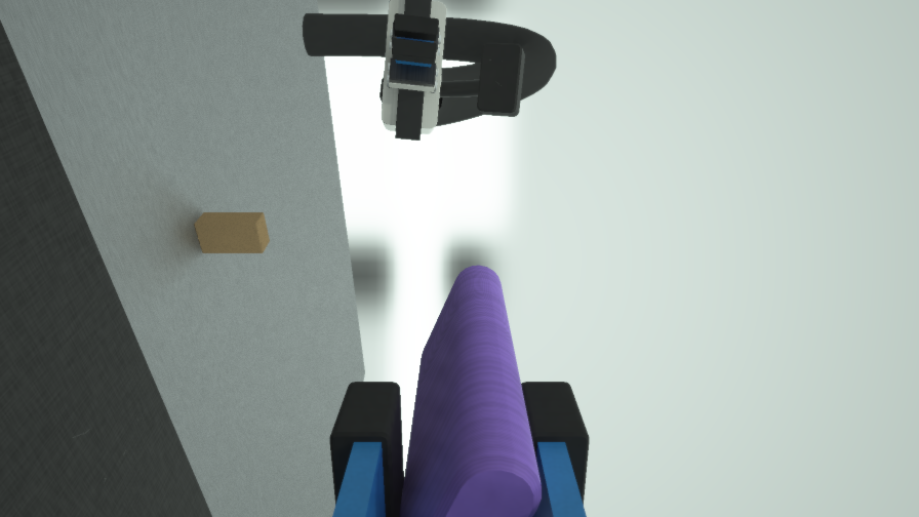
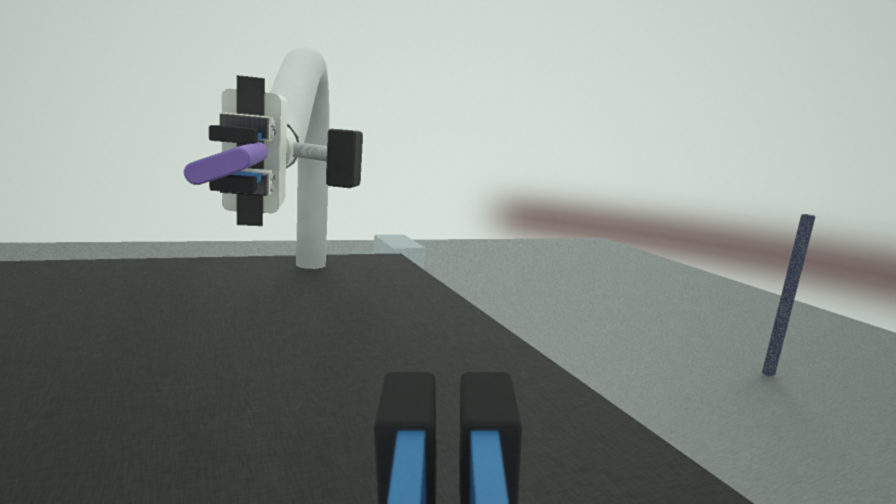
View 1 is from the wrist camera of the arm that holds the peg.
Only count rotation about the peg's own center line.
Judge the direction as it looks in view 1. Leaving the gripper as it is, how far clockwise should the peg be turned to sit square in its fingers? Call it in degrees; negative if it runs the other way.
-24

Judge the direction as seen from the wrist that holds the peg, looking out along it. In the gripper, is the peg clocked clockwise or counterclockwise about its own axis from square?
Clockwise

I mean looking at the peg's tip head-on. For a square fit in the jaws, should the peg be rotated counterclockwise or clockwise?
Clockwise

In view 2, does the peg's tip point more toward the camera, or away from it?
Toward
